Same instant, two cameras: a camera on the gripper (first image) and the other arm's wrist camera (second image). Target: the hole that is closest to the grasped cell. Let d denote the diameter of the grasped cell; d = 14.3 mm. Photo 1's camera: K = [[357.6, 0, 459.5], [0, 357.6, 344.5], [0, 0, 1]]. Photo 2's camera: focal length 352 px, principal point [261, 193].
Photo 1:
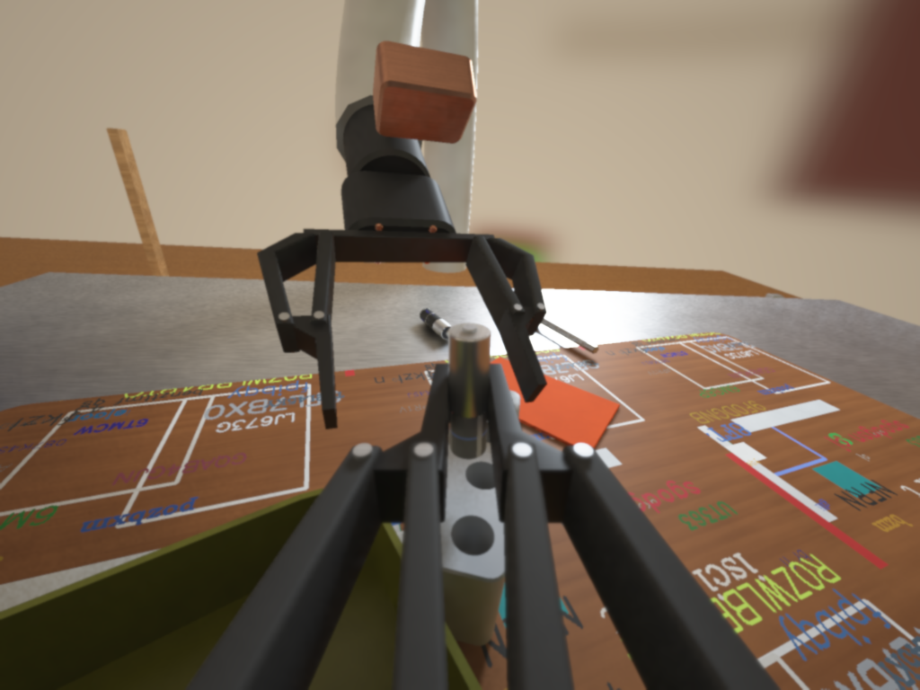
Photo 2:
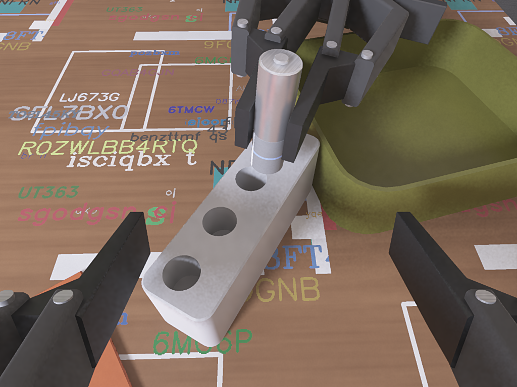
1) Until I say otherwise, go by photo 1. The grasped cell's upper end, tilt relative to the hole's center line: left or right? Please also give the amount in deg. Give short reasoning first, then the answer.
Tip at [468, 446]
50 mm back along its center line: [469, 330]
If it were straight, that would be at [481, 330]
The difference has a component of 11.3 px left
At about 3.04 px/mm, that's 11.3 / 3.04 = 3.7 mm
Its upper end leans asin(3.7 / 50) = 4° that way, so its tip points right
=> left, 4°

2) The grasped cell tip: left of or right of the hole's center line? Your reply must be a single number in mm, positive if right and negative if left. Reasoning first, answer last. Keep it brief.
Tip at [468, 446], hole at [483, 475]
Gap along the axis ≈ 14.4 mm
Pushed straight in, it lands at [465, 473]
Its miss has a component of 18.3 px left
Scale that way ≈ 2.45 px/mm
Offset = 18.3 / 2.45 = 7.5 mm
=> -7.5

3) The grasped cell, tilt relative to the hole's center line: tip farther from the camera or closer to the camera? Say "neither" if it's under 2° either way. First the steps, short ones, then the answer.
If it were straight, the grasped cell would be seen about 48° from end-on
It's seen about 47° from end-on
Its upper end leans 48 - 47 = 1° closer to the camera, so its tip points farther from the camera
=> neither
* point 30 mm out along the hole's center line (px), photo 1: [491, 416]
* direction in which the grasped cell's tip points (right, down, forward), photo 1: [0.00, 0.89, 0.45]
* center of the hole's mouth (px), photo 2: [251, 178]
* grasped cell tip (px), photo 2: [266, 162]
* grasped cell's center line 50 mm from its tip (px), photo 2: [281, 61]
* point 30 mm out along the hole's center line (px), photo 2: [249, 131]
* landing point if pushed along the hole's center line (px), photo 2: [266, 182]

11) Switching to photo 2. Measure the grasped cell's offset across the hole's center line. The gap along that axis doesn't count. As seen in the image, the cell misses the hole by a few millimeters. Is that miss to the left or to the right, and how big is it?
To the right, 7.1 mm

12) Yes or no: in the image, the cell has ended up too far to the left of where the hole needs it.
No

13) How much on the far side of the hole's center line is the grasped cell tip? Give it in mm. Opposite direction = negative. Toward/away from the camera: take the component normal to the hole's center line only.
-2.5

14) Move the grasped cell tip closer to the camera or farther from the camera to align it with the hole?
farther
